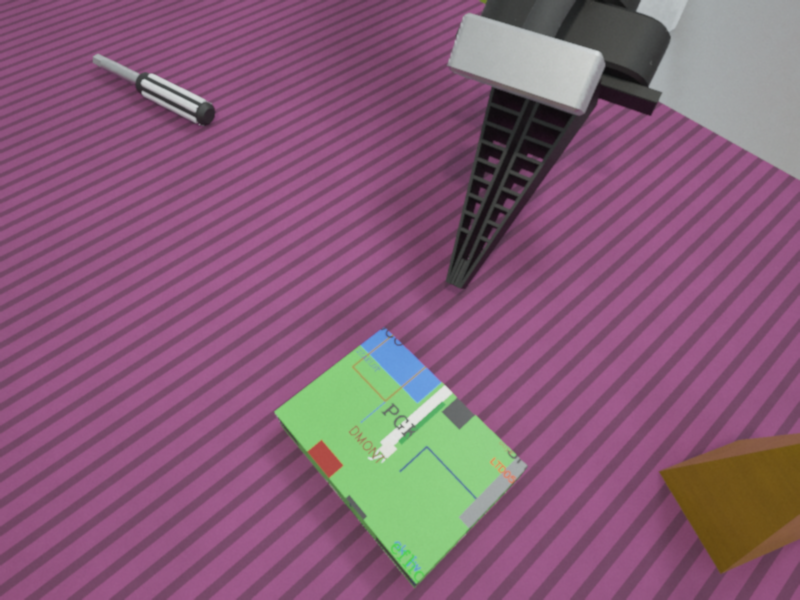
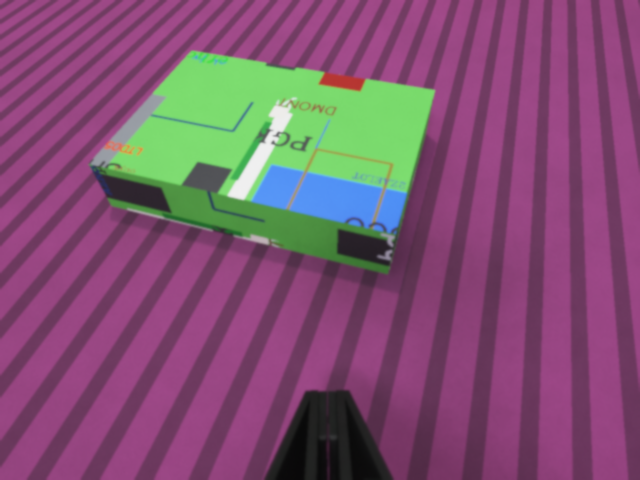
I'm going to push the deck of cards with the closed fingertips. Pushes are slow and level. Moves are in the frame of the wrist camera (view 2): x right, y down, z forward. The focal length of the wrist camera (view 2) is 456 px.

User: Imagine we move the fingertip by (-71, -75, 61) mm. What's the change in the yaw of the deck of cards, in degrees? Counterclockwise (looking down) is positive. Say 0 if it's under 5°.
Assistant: -21

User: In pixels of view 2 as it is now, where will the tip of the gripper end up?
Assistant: (124, 141)

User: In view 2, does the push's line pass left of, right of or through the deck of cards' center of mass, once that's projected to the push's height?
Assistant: Left of it
